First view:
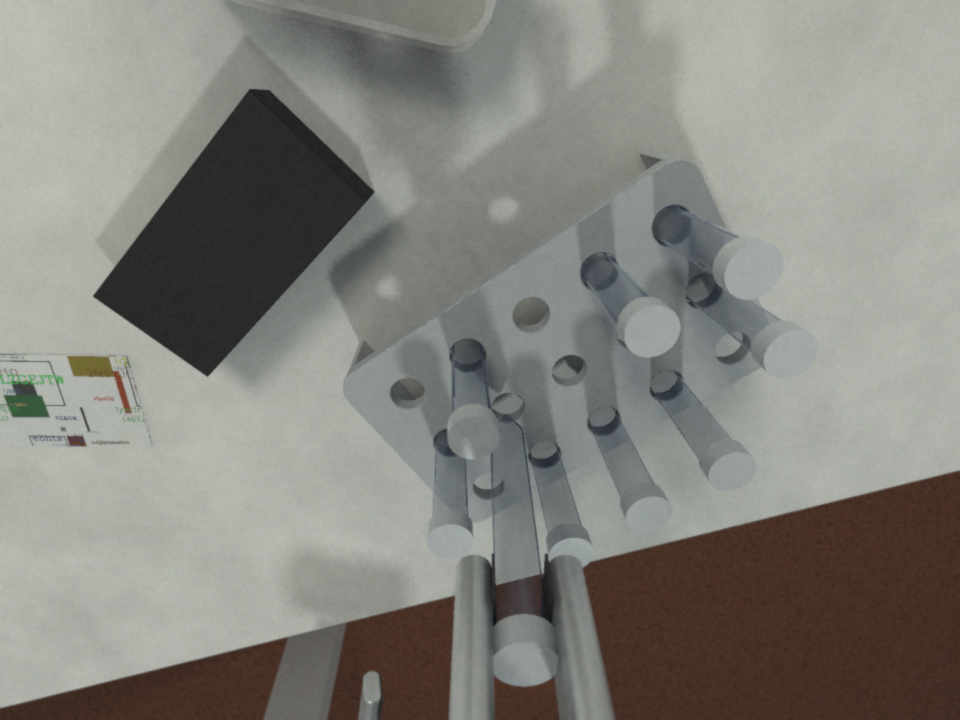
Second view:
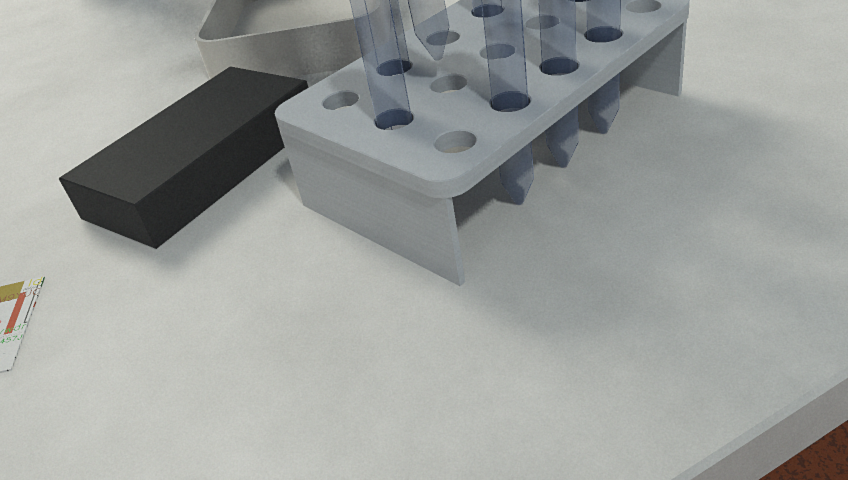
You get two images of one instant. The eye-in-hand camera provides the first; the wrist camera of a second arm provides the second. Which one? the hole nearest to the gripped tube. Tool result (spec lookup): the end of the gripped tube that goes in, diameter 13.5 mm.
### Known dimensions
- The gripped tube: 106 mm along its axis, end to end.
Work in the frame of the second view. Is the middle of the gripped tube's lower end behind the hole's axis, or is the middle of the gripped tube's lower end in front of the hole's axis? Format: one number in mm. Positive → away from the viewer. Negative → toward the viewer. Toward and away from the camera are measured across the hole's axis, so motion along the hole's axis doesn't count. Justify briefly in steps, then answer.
The second view: leading end at (438, 58), hole at (448, 83)
The first view: leading end at (505, 417), hole at (508, 408)
Let g be the gap along the axis, d the offset away from the second view's camera, and s the offset to the right in the second view
s ≈ -2.6 mm
In the second view it looks 10.0 mm out along the axis: 0.89 g + 0.46 d = 10.0
In the first view it looks 3.7 mm out along the axis: 0.53 g - 0.79 d + 0.3 s = 3.7
Solving: g = 10.5 mm, d = 1.4 mm
Answer: 1.4
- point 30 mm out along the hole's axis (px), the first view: (516, 449)
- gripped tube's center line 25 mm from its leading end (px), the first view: (508, 454)
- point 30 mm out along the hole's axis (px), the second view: (438, 10)
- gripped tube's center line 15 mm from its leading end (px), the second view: (430, 22)
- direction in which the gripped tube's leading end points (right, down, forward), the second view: [0.21, 0.75, 0.63]
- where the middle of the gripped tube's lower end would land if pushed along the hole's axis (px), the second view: (441, 82)
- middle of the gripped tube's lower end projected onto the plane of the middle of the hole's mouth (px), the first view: (503, 404)
